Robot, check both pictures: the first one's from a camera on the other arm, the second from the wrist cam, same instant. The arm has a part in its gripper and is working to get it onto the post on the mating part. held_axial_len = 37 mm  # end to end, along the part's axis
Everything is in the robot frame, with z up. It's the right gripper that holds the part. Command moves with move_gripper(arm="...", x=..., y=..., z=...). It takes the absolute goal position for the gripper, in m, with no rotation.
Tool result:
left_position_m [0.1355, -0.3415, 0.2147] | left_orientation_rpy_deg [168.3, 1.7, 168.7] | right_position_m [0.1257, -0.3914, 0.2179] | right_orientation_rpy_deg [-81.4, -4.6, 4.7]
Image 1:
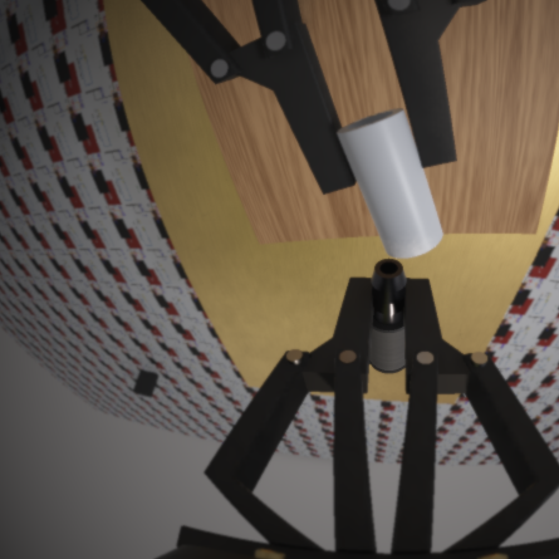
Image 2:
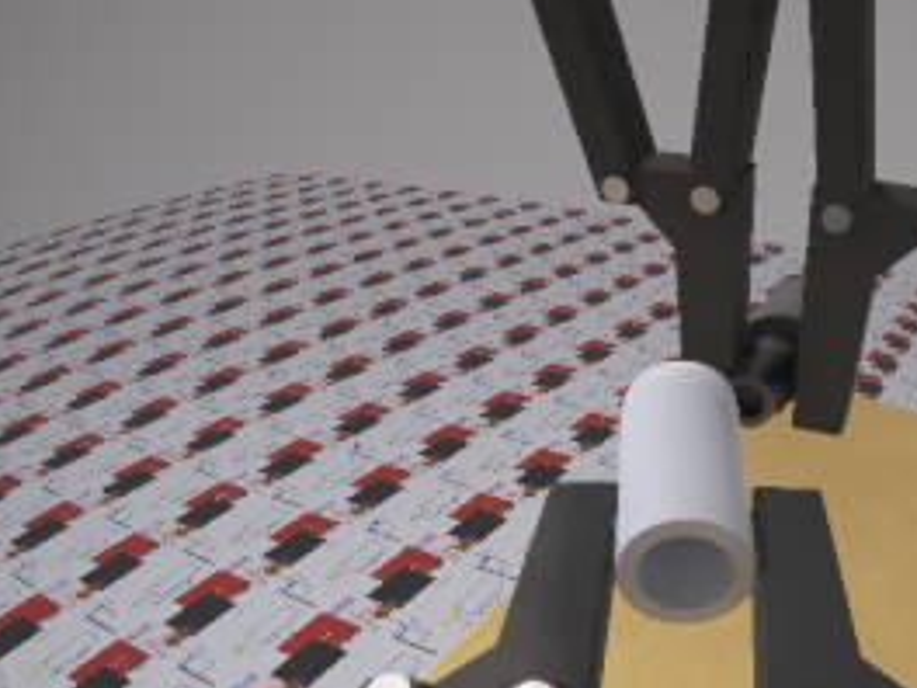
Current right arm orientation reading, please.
[-81.4, -4.6, 4.7]
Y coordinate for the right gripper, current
-0.3914
